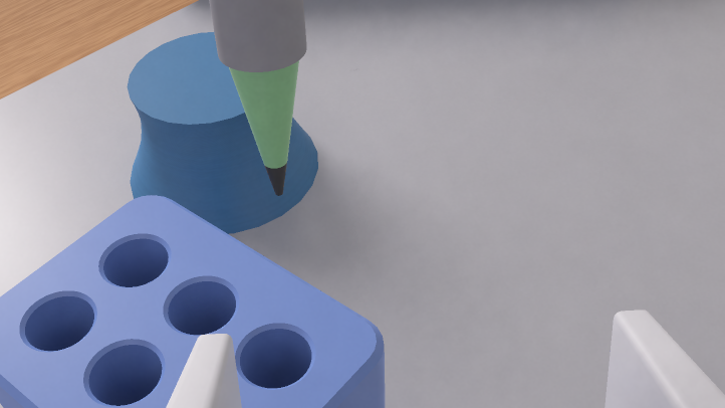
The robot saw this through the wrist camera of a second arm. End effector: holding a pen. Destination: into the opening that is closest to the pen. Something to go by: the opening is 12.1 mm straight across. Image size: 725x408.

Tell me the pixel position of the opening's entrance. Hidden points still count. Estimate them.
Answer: [275, 355]
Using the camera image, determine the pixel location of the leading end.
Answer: [279, 193]
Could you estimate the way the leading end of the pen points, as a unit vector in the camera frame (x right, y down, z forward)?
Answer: [0.04, 0.73, 0.69]
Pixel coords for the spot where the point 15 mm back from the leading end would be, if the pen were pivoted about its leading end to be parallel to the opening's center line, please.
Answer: [264, 98]
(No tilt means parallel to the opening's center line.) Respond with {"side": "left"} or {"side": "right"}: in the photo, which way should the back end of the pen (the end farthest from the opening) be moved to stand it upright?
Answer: {"side": "left"}
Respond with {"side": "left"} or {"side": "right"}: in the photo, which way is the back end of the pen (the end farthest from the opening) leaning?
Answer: {"side": "right"}
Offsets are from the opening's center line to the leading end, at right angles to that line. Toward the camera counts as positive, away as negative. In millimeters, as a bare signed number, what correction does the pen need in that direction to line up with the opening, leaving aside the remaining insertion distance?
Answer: -1.3
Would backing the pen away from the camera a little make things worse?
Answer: No
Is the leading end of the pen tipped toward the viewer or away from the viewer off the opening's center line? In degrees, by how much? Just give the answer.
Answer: 6° toward
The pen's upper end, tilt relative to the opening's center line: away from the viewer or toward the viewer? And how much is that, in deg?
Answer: 6° away
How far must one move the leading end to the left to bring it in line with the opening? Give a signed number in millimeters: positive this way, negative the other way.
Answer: 4.6
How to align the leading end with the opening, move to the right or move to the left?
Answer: Left
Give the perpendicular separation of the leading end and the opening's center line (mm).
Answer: 4.8
